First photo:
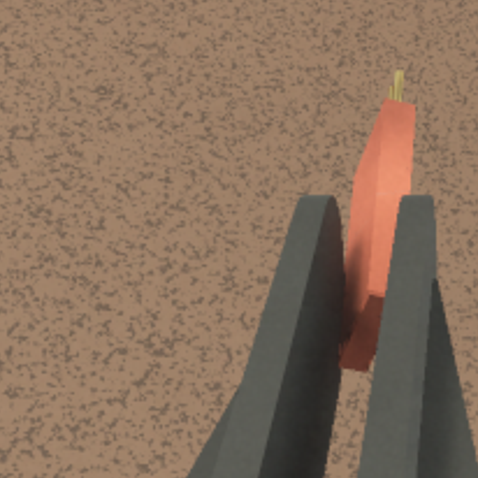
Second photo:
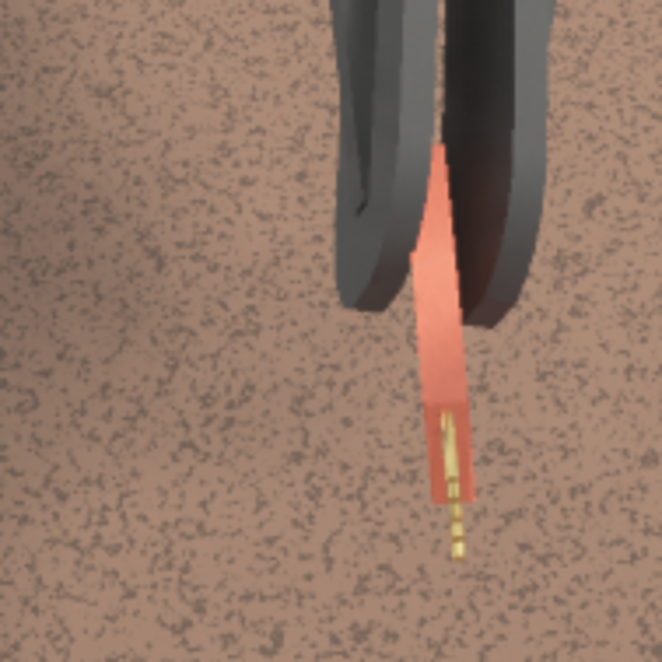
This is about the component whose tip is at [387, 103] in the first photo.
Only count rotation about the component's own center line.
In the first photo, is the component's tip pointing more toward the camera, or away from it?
away

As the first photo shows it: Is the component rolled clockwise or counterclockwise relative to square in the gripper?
clockwise
